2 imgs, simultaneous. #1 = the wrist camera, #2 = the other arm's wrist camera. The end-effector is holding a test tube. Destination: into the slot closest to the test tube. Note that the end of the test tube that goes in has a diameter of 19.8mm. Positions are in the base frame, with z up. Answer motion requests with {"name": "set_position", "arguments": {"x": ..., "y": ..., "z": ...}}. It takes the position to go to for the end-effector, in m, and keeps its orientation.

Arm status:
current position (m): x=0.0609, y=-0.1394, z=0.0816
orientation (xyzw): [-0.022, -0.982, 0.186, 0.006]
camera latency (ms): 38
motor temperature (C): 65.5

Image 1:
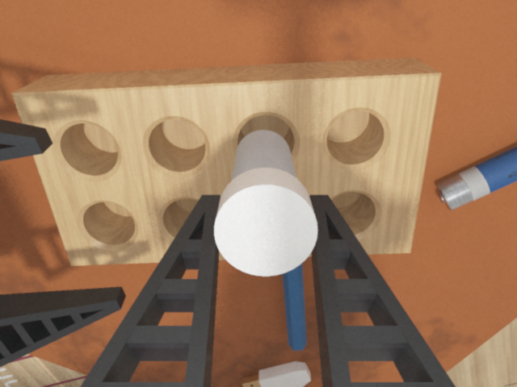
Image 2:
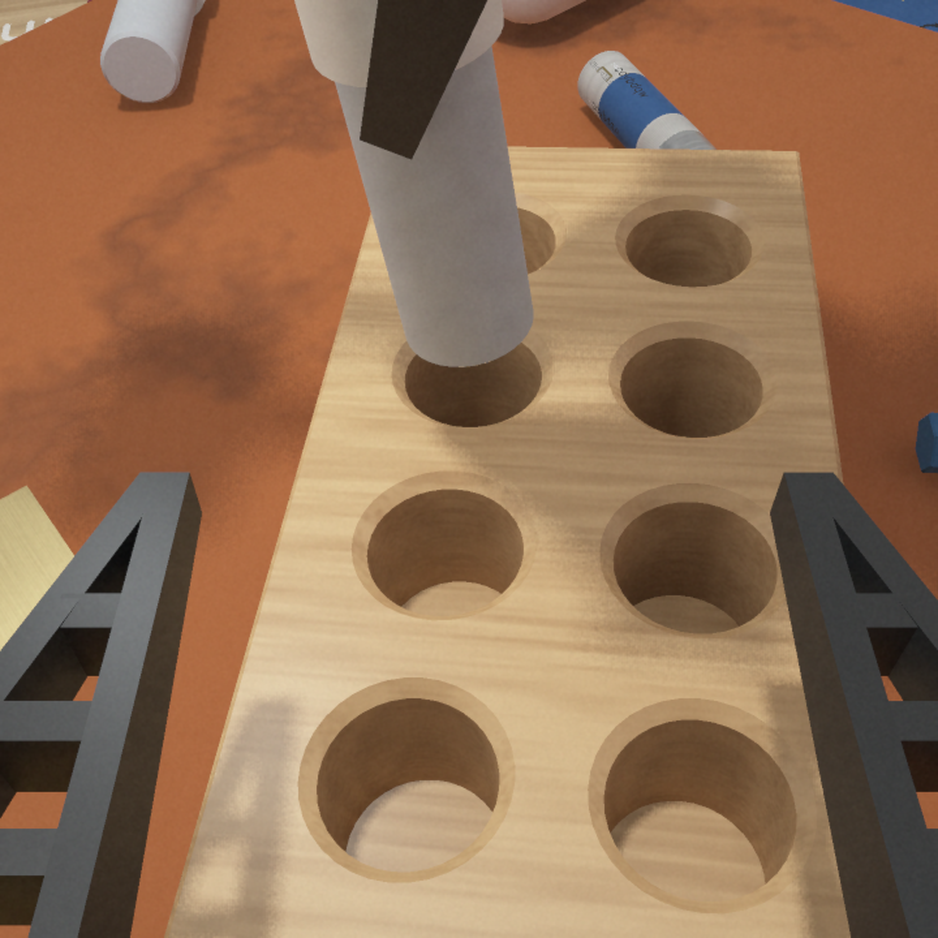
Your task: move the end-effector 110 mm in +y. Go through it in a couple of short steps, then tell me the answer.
Now at x=0.0609, y=-0.1394, z=0.0816
Move by x=0.0000, y=0.1100, z=0.0000
x: 0.0609 + 0.0000 = 0.0609
y: -0.1394 + 0.1100 = -0.0294
z: 0.0816 + 0.0000 = 0.0816
So: {"name": "set_position", "arguments": {"x": 0.0609, "y": -0.0294, "z": 0.0816}}
